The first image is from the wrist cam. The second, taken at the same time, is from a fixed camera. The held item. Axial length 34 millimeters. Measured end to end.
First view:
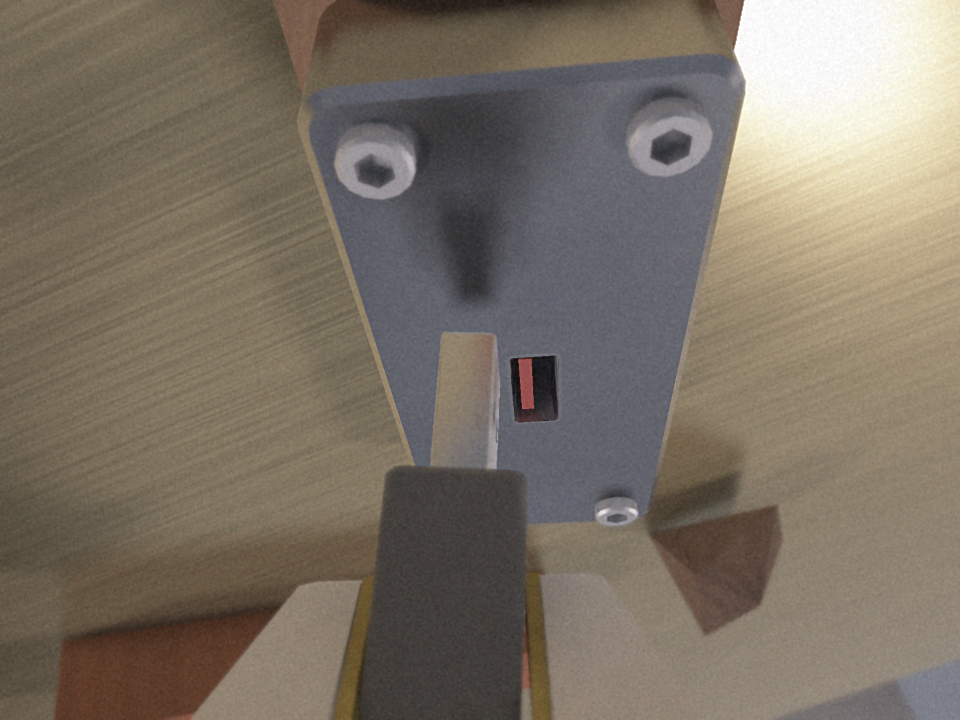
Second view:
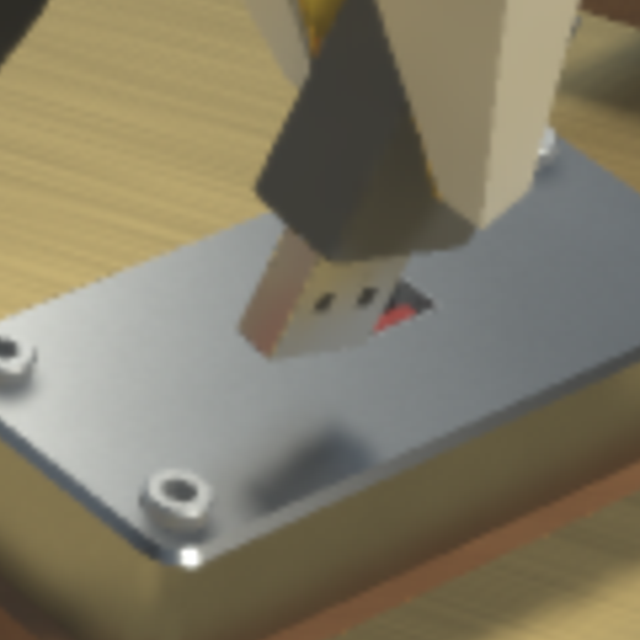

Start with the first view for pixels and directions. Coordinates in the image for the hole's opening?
[535, 390]
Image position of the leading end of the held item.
[473, 360]
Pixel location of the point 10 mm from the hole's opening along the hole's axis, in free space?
[541, 472]
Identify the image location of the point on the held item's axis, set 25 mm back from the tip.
[453, 664]
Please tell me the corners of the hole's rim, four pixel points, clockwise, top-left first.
[508, 357], [558, 354], [558, 419], [514, 422]
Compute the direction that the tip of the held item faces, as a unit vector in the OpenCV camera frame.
[0.06, -0.92, 0.40]
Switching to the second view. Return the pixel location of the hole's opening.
[366, 312]
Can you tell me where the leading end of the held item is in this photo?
[299, 339]
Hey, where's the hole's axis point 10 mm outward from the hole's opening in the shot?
[388, 217]
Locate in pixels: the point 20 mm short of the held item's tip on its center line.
[398, 140]
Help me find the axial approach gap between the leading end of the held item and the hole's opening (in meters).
0.006 m
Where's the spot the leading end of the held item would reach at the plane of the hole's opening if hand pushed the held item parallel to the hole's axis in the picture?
[285, 401]
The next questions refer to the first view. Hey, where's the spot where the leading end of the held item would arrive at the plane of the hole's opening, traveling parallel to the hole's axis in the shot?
[472, 305]
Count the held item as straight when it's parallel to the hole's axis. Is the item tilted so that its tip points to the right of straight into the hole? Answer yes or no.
yes
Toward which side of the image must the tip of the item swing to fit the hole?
Left
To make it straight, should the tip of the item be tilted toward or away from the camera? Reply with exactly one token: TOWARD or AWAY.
AWAY
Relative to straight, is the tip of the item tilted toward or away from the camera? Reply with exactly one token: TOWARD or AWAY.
TOWARD
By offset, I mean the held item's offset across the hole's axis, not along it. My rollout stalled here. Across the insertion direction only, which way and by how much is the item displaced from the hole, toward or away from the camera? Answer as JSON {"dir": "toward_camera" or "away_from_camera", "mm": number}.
{"dir": "toward_camera", "mm": 15}
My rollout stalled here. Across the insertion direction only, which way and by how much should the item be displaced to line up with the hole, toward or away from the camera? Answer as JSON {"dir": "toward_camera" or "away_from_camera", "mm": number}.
{"dir": "away_from_camera", "mm": 15}
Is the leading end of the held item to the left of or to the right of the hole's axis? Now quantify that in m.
Left, 0.006 m
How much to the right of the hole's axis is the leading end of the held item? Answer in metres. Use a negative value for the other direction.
-0.006
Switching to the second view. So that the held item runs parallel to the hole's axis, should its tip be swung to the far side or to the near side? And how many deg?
Far side, 7°
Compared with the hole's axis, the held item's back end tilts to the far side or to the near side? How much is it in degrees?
Far side, 7°
